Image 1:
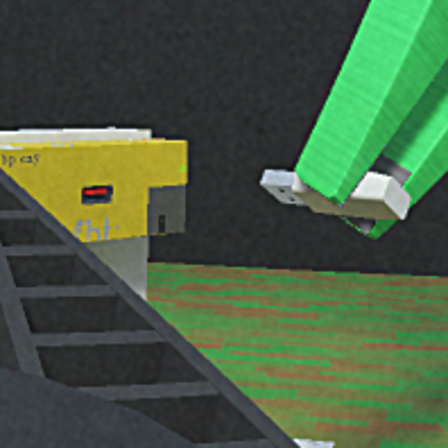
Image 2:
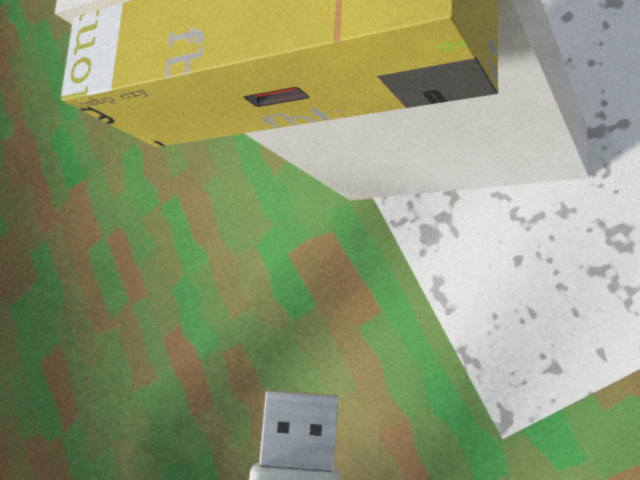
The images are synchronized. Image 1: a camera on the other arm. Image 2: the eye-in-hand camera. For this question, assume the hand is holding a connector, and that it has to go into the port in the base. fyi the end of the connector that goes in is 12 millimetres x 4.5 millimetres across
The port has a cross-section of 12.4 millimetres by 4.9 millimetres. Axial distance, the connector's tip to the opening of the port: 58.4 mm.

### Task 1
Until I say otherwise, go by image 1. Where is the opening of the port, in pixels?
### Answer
x=97, y=194
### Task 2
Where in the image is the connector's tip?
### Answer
x=273, y=186
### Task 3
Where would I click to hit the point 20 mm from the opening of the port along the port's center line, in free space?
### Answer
x=143, y=200
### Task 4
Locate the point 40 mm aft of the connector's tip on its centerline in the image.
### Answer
x=391, y=197
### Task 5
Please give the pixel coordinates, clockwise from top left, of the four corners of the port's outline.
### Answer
x=82, y=188, x=111, y=185, x=111, y=201, x=82, y=203
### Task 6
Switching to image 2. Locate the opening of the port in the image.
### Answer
x=276, y=97
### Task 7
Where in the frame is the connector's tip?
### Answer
x=302, y=392
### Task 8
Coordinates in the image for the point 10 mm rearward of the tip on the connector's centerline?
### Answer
x=297, y=455
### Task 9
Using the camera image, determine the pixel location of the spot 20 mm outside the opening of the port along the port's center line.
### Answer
x=269, y=190
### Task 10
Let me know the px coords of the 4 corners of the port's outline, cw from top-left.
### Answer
x=244, y=97, x=296, y=87, x=308, y=97, x=257, y=106
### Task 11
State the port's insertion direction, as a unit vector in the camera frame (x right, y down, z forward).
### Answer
[0.06, -0.97, 0.23]
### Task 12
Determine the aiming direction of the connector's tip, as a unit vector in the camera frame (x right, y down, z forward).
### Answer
[0.08, -0.97, 0.22]
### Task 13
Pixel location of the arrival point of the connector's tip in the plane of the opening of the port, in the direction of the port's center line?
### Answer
x=321, y=72
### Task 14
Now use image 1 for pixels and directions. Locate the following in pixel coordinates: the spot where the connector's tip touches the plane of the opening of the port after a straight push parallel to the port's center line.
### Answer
x=129, y=172
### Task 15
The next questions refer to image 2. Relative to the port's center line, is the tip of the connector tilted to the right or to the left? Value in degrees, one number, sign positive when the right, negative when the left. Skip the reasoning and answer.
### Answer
1
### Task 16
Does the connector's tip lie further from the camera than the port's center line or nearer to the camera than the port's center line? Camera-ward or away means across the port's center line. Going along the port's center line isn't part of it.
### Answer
nearer
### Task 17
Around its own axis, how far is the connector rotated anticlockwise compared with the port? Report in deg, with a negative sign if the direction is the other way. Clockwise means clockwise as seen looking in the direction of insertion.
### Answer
-30
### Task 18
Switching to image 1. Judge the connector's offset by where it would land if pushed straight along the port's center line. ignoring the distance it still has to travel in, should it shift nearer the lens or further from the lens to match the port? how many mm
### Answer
nearer the lens, 12.9 mm
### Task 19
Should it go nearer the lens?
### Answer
Yes
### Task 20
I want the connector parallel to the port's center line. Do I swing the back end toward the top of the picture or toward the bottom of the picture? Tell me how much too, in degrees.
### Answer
0°
